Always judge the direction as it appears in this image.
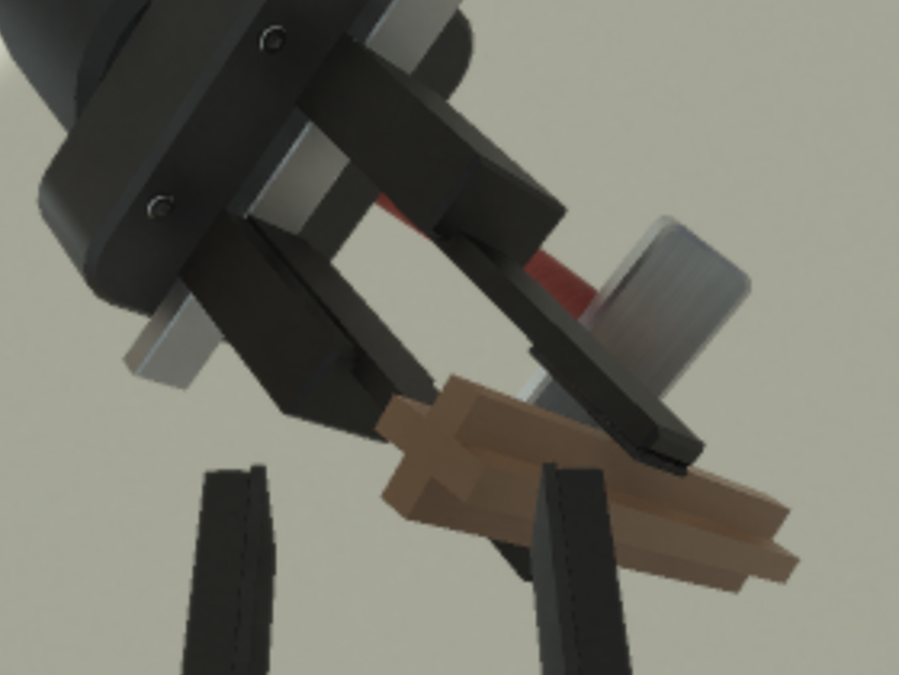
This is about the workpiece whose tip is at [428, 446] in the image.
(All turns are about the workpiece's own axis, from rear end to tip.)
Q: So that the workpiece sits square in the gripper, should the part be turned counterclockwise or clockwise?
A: clockwise
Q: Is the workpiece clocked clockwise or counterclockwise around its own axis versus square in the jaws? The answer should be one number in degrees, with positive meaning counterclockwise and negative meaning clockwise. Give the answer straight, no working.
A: 10
